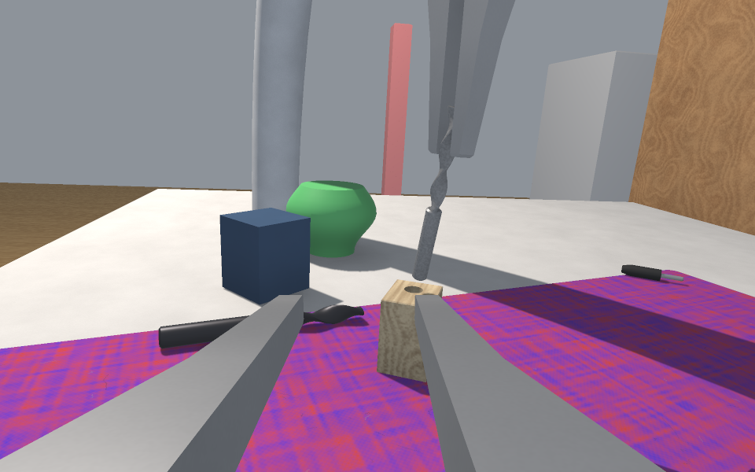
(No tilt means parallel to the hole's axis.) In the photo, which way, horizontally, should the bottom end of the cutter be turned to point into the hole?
Right

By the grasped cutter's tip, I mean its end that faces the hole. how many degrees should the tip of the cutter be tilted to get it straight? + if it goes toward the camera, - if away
+13°

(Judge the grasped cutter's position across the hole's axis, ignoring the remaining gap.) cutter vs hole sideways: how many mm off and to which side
2.4 mm, right

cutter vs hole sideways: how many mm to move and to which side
2.4 mm, left

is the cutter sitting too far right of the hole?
yes

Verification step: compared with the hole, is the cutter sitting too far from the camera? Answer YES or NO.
NO
